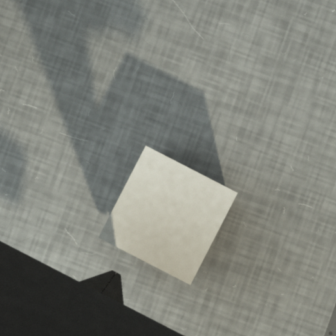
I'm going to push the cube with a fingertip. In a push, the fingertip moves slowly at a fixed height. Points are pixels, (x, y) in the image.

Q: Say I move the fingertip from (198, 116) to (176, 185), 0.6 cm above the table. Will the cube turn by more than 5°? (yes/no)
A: no
